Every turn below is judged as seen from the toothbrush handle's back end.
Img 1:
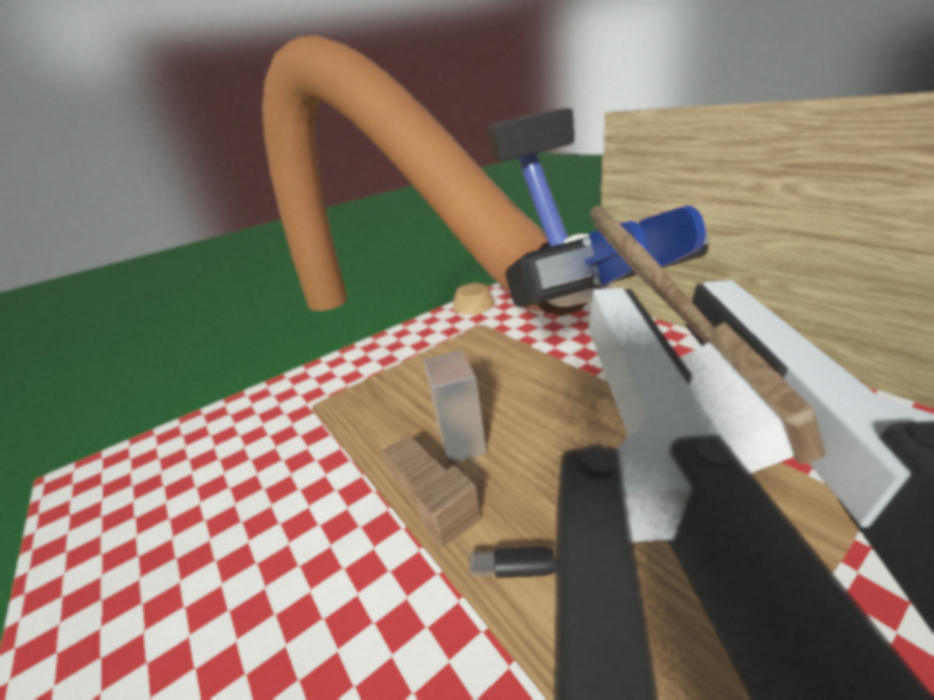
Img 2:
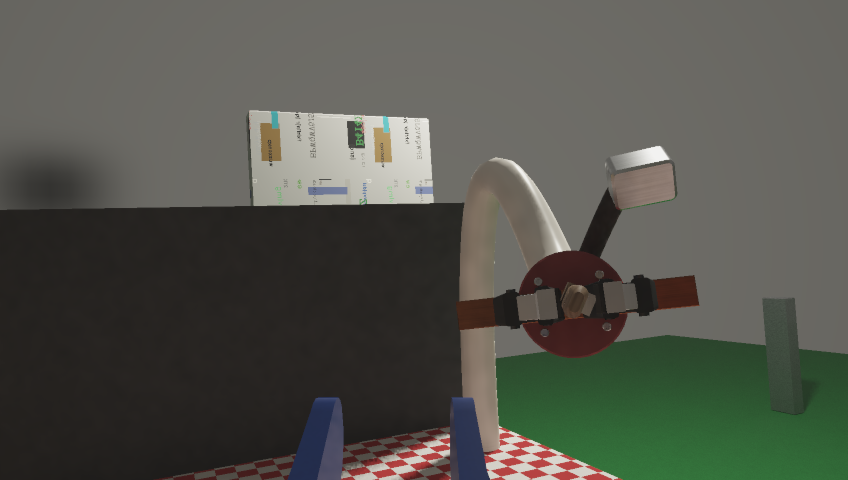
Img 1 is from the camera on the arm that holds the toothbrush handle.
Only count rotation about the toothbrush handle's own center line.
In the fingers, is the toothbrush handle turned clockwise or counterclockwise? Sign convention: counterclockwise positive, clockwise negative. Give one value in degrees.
30
